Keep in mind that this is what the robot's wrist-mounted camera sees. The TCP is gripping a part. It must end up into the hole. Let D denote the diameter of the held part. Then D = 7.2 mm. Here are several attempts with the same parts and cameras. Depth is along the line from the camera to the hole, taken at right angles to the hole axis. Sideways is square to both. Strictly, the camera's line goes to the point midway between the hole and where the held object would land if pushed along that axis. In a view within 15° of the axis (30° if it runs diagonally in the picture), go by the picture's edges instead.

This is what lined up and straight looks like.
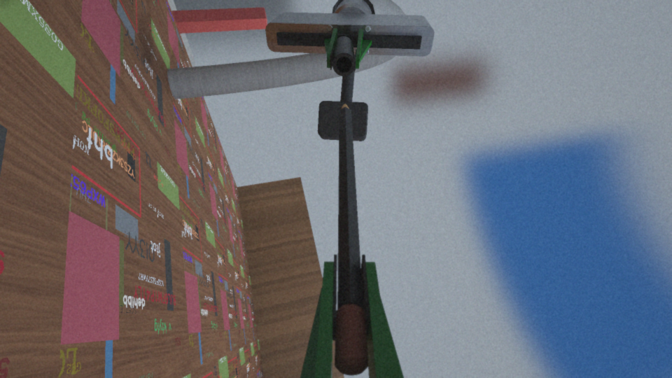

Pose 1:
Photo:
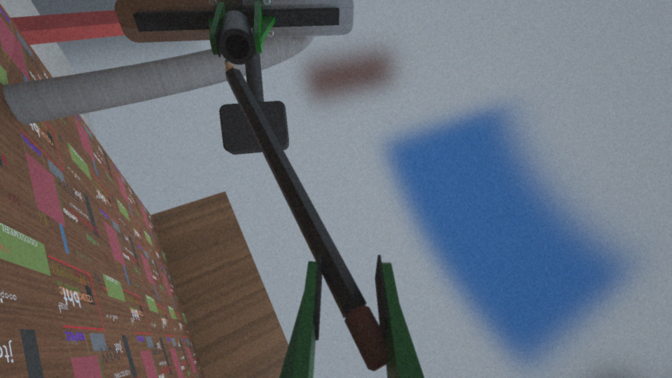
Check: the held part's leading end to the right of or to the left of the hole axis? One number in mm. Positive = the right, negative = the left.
-5.9

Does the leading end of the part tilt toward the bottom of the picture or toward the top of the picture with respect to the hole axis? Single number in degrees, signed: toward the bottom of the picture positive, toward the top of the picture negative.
-14
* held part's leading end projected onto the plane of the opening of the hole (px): [226, 54]

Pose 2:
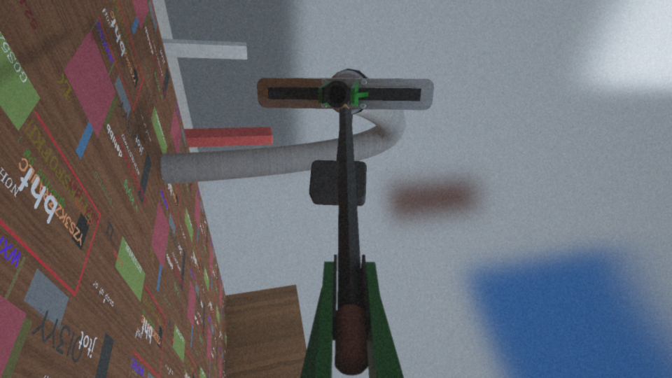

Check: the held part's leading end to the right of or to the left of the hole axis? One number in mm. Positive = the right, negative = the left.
4.5

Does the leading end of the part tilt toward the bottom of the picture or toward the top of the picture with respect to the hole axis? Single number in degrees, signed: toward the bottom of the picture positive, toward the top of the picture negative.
-20
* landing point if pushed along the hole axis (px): [344, 101]

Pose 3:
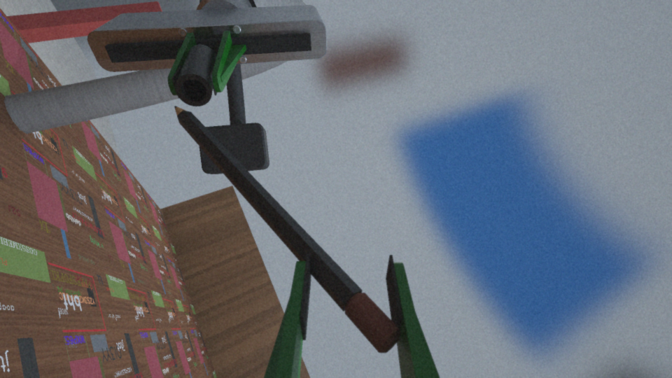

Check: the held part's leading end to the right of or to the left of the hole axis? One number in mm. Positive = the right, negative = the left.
-5.4
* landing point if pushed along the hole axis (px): [178, 97]

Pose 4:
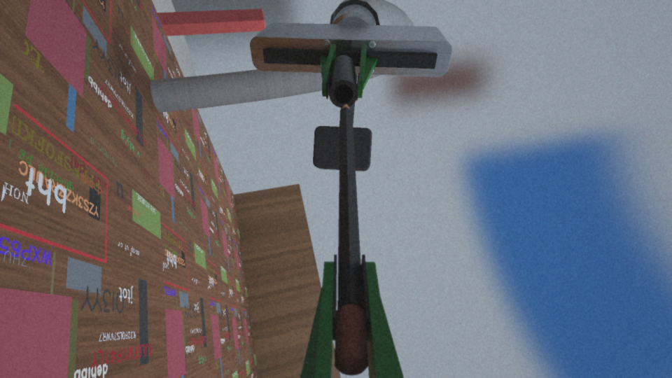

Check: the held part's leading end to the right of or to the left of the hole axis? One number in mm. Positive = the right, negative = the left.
1.2

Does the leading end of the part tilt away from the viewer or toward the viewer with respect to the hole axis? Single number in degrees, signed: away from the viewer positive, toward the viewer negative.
0
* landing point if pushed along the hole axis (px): [345, 96]

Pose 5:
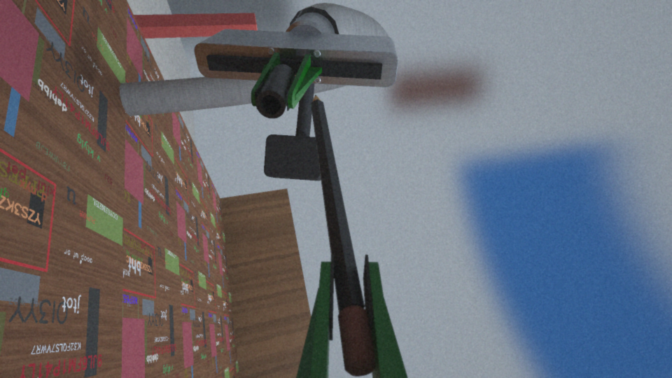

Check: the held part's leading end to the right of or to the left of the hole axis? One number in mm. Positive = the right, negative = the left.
21.4

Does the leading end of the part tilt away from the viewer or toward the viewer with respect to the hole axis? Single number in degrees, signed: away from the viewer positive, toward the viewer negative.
0
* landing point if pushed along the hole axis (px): [315, 93]

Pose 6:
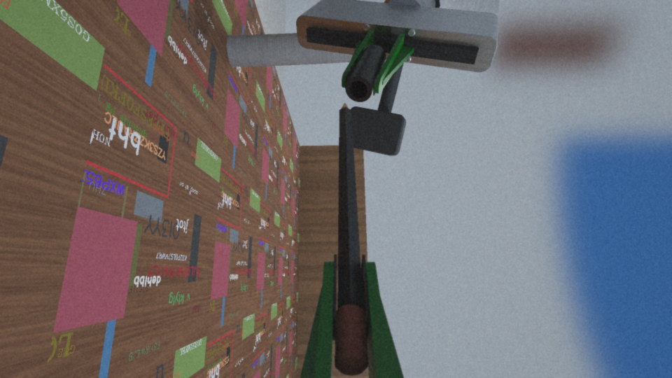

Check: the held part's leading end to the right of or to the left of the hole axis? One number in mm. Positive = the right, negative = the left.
-3.5

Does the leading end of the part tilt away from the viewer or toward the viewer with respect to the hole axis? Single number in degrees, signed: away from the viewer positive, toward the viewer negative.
13
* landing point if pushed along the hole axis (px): [354, 85]
